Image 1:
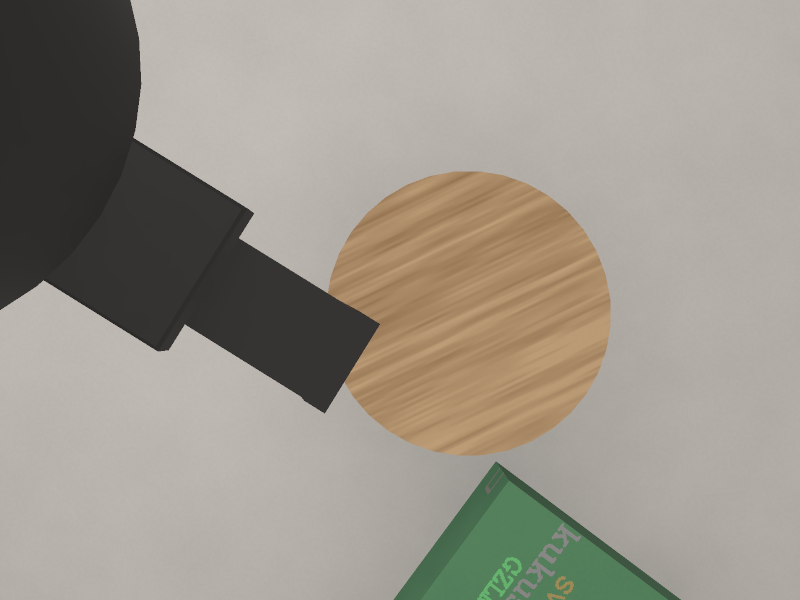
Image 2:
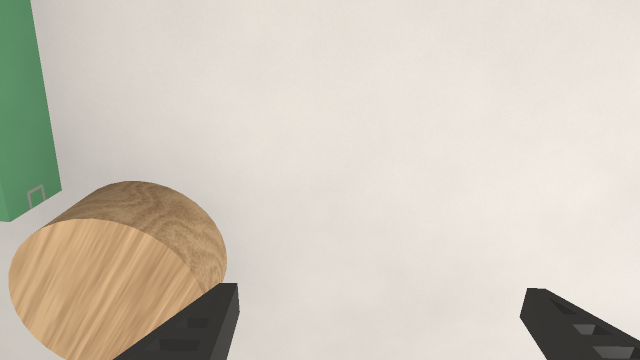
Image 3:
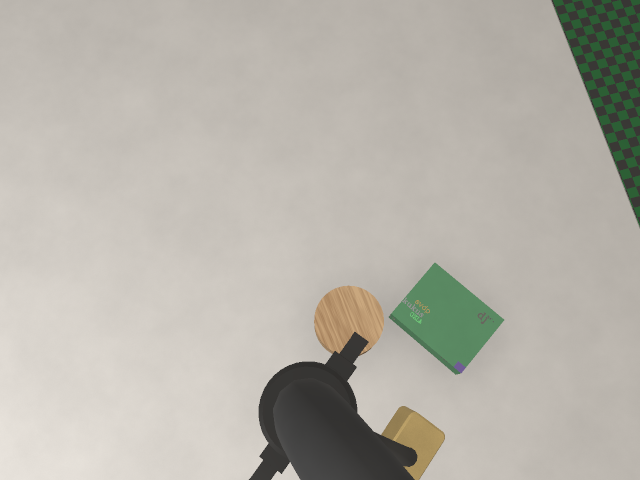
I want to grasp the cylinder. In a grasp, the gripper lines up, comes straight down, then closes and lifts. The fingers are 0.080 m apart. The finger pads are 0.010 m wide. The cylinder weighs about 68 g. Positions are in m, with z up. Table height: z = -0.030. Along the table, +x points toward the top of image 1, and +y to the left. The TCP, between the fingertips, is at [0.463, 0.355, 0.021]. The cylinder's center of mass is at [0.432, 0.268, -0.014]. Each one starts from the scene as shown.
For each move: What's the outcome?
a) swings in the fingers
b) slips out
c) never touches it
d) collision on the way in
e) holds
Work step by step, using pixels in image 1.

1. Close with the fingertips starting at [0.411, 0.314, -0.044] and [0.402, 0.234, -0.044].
Open fingertips: [297, 383] and [568, 416]
Their height above the table: -0.014 m
Way in: a finger hits the table at [270, 402].
Answer: d

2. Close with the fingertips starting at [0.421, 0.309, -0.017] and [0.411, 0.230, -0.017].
Open fingertips: [302, 355] and [609, 393]
Their height above the table: 0.013 m
Way in: clear.
The fingers overlap it by 0.019 m from their tips.
Width at the pads: 0.063 m
Once gripped, the pads press on it about 20° from head-on.
Weight: about 68 g
Center of mass: [463, 313], 0.016 m horizontally from the middle of where it's gripped
The pads can hold that.
Answer: e
